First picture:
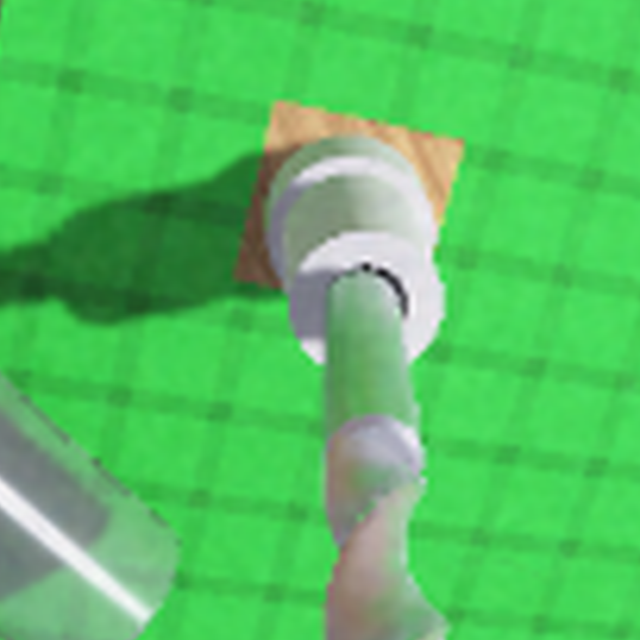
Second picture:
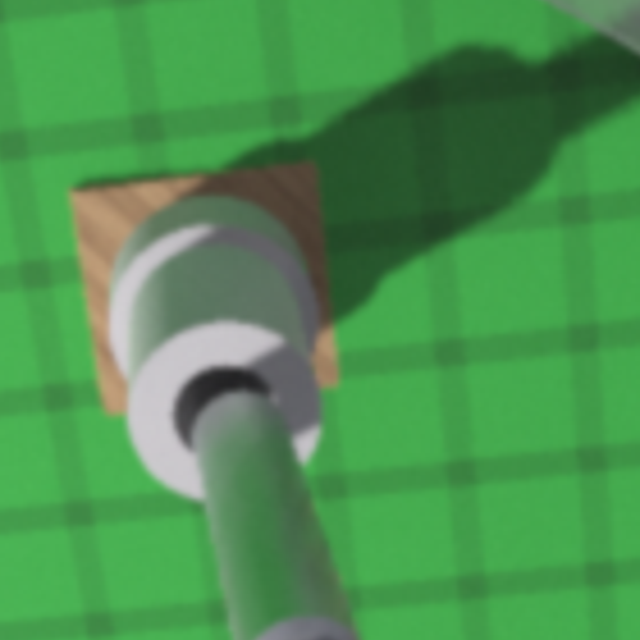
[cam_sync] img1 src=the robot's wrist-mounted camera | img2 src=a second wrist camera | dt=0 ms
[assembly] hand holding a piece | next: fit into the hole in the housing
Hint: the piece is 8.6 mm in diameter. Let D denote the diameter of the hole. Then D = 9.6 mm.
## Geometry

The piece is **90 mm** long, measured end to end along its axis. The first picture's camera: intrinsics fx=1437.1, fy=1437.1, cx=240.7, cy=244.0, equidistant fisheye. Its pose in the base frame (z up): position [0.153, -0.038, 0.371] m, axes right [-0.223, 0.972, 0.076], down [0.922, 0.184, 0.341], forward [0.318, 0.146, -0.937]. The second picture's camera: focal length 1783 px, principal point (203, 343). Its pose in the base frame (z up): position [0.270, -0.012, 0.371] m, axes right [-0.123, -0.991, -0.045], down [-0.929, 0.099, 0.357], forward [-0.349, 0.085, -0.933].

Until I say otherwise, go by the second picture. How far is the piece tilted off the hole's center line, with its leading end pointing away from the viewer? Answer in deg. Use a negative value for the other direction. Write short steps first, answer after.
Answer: Leading end at (239, 432)
30 mm back along its center line: (285, 600)
If it were straight, that would be at (263, 594)
The difference has a component of 9.5 px away from the viewer
At about 12.14 px/mm, that's 9.5 / 12.14 = 0.8 mm
Its rear end leans asin(0.8 / 30) = 2° that way, so its leading end points toward the viewer
Answer: -2
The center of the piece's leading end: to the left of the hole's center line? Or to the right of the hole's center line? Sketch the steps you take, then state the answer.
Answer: Leading end at (239, 432), hole at (225, 414)
Gap along the axis ≈ 2.7 mm
Pushed straight in, it lands at (237, 420)
Its miss has a component of 11.2 px to the right
Scale that way ≈ 11.11 px/mm
Offset = 11.2 / 11.11 = 1.0 mm
Answer: right
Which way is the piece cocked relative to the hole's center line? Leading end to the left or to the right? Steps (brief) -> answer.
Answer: Leading end at (239, 432)
30 mm back along its center line: (285, 600)
If it were straight, that would be at (263, 594)
The difference has a component of 21.5 px to the right
At about 13.71 px/mm, that's 21.5 / 13.71 = 1.6 mm
Its rear end leans asin(1.6 / 30) = 3° that way, so its leading end points to the left
Answer: left
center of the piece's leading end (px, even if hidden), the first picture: (360, 305)
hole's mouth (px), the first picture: (365, 305)
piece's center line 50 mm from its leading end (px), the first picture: (377, 517)
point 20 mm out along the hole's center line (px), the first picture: (380, 378)
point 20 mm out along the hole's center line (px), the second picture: (238, 511)
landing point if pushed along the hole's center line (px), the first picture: (358, 296)
